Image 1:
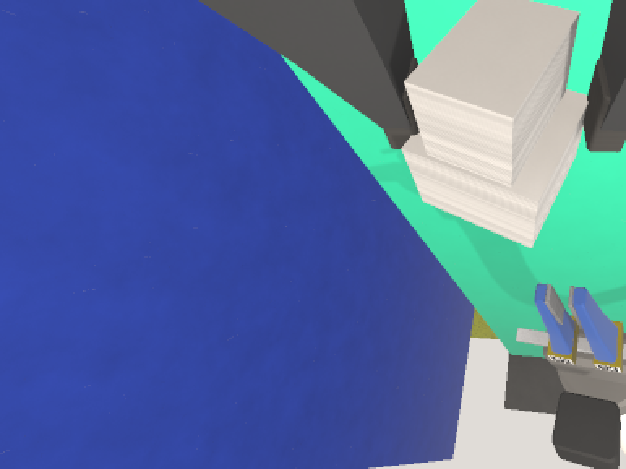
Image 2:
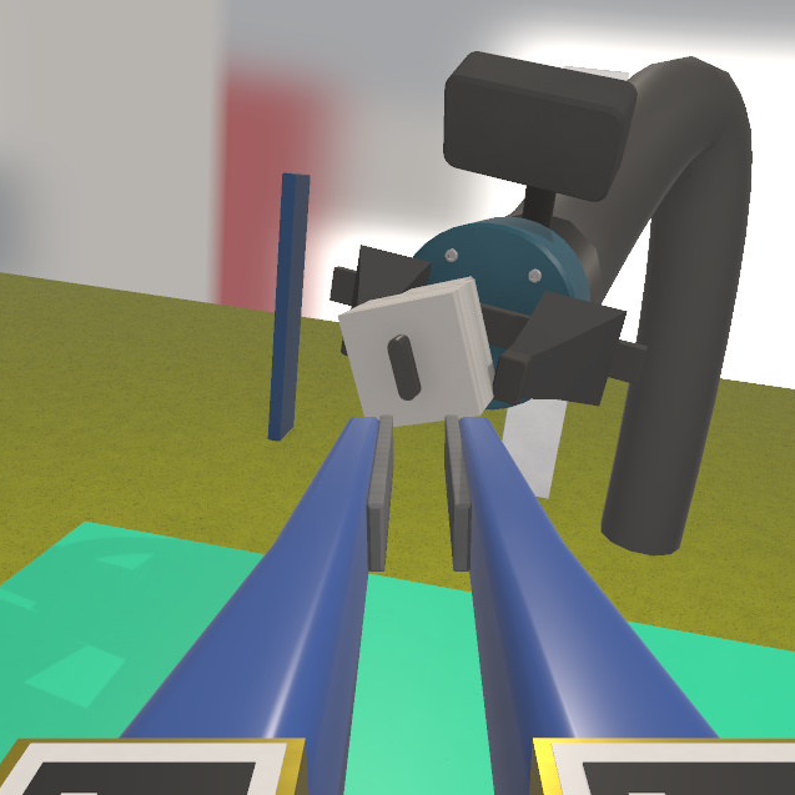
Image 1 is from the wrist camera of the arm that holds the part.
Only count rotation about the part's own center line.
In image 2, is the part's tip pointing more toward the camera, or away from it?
Toward
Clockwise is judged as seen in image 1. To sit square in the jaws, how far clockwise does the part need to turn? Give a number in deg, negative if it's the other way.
-25
